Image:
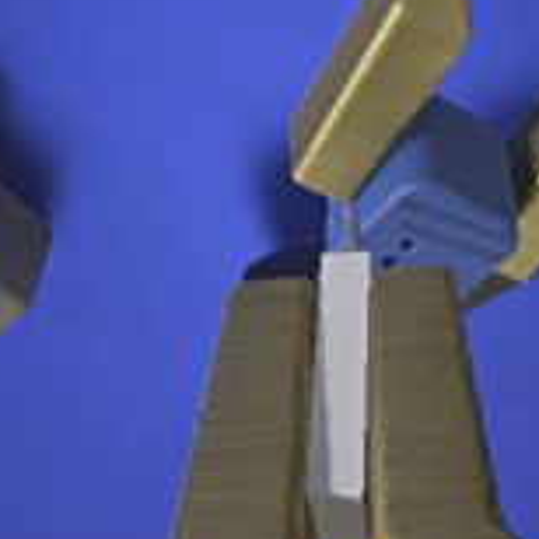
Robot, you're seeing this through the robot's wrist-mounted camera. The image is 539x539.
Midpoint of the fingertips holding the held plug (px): [347, 320]
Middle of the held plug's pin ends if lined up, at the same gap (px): [399, 275]

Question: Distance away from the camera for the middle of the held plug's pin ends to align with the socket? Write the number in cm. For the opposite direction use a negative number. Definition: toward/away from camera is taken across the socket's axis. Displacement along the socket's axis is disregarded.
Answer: 0.9

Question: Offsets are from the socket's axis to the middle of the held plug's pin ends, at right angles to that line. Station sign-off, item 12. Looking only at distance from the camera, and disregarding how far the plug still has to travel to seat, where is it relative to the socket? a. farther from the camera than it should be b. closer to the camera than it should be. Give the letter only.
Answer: b

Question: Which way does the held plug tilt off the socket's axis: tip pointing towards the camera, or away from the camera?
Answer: Towards

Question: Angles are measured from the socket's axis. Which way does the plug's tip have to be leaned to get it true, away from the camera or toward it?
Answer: Away
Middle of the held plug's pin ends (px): [352, 216]
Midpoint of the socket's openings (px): [399, 255]

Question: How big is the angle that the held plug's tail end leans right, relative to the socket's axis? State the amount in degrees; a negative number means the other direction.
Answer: -1

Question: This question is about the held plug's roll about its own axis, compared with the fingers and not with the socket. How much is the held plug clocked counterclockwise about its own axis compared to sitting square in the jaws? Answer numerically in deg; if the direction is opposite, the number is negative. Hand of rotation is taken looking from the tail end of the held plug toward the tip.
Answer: 0

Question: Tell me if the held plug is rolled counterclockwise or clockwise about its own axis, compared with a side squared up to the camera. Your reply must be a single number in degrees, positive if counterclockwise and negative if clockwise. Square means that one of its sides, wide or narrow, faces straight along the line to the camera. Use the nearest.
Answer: 7

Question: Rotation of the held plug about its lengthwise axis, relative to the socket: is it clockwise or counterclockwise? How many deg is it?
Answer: Counterclockwise, 41°
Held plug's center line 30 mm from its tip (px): [339, 508]
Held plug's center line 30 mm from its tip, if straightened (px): [345, 500]

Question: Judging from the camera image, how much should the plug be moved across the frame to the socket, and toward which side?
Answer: 5 mm toward the right

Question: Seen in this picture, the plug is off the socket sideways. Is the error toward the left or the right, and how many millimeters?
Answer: Toward the left, 5 mm
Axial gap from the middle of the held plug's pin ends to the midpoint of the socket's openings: 0.3 cm
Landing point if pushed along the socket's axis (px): [352, 196]
